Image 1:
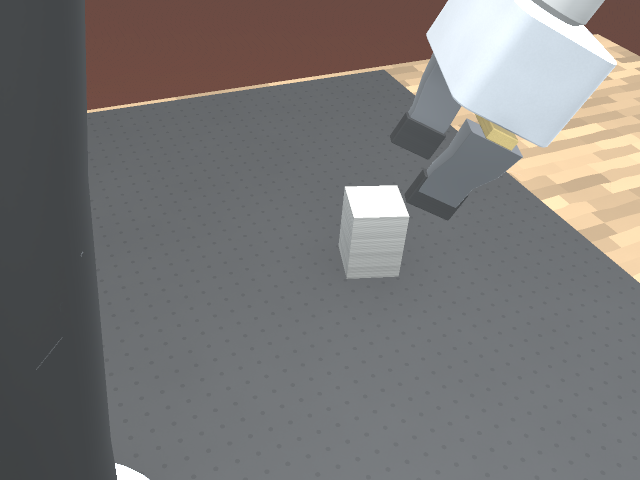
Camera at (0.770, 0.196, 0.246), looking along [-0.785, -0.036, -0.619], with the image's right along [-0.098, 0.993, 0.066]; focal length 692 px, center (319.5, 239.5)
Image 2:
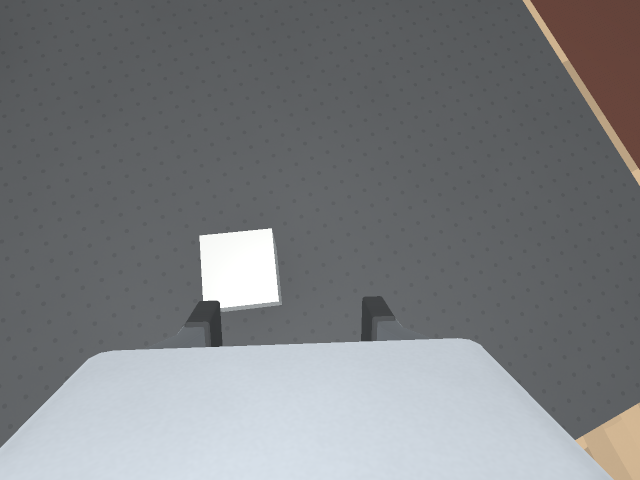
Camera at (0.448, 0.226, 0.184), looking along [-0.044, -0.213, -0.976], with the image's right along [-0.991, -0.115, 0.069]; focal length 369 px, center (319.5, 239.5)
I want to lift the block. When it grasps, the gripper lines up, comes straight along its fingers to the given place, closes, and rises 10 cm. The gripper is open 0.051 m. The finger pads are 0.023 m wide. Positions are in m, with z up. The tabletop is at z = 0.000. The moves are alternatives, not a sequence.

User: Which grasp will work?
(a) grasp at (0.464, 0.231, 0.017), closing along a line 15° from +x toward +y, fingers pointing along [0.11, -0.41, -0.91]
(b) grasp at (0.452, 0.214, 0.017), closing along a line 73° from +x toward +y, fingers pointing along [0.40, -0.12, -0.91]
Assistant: (a)

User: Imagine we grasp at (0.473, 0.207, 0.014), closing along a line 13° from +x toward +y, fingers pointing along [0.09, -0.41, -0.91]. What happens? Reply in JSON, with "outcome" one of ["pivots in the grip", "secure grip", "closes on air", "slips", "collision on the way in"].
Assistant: {"outcome": "secure grip"}

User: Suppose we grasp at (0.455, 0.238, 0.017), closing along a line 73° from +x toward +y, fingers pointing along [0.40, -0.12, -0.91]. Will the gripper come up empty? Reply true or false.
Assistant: true

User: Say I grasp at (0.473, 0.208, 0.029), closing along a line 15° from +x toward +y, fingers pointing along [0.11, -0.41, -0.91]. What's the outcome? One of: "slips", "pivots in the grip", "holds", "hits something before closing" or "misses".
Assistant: holds

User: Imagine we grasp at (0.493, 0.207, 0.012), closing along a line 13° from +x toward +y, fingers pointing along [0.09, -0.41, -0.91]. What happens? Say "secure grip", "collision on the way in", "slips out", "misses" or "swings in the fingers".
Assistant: collision on the way in

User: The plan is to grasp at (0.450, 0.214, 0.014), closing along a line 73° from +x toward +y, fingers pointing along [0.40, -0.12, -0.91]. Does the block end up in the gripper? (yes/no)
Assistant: no

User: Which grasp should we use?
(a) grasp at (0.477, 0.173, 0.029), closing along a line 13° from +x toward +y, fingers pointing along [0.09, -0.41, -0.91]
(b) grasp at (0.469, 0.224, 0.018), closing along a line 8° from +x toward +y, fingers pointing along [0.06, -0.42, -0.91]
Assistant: (b)
